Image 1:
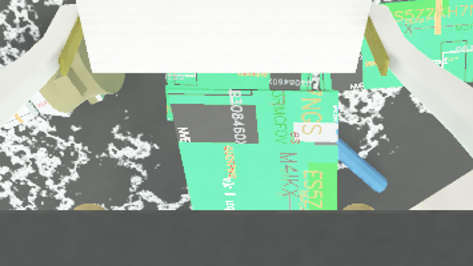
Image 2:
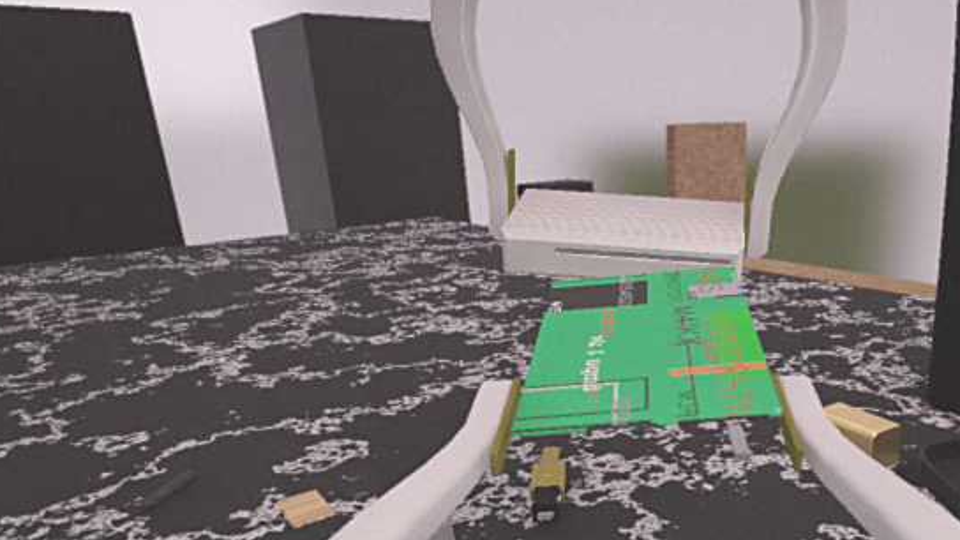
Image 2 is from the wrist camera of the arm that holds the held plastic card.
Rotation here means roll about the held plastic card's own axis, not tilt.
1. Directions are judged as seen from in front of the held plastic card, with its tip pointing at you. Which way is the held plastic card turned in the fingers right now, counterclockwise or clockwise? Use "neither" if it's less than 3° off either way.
Clockwise
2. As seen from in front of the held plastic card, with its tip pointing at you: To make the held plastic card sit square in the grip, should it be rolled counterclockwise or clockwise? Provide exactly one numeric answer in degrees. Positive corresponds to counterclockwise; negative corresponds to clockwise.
4.0
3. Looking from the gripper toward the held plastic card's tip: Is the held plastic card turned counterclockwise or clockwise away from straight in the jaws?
Counterclockwise
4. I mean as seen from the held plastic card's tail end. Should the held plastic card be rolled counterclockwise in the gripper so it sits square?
No
